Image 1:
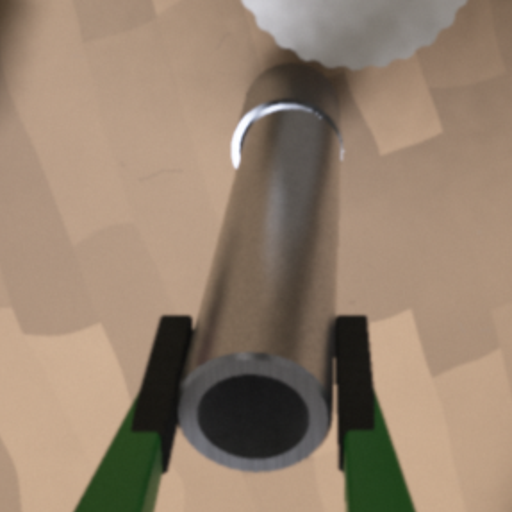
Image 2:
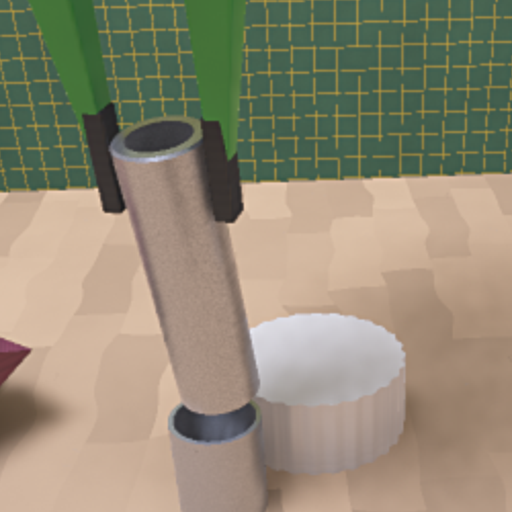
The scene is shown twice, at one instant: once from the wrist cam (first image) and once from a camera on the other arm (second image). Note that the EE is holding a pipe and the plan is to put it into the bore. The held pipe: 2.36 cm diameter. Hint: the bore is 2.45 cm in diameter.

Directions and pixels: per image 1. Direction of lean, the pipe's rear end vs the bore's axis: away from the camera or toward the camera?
away
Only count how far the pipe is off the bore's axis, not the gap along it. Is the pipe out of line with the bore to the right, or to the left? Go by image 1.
right
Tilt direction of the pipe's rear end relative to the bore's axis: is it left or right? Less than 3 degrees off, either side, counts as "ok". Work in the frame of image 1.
ok
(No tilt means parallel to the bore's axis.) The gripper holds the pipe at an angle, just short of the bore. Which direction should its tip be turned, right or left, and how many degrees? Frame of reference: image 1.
Left, 2 degrees
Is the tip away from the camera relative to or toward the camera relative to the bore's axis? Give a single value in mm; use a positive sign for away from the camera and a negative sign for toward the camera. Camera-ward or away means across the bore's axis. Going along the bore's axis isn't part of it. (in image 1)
-3.3
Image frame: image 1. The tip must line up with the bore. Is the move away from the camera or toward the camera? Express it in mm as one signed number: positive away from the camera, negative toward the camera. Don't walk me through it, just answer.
+3.3
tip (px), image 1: (292, 152)
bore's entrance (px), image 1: (287, 151)
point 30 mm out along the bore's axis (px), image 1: (283, 204)
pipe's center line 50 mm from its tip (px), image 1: (271, 294)
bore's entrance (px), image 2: (214, 417)
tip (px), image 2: (219, 387)
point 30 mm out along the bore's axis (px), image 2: (204, 327)
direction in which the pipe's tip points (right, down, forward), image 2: [0.11, 0.75, 0.66]
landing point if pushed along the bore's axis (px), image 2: (222, 411)
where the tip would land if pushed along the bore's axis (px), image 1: (293, 139)
